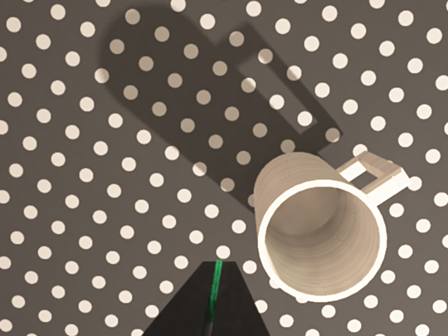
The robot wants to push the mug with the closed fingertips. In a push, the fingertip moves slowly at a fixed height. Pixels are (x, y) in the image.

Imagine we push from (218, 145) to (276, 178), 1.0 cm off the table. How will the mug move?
It slides along with almost no turn.
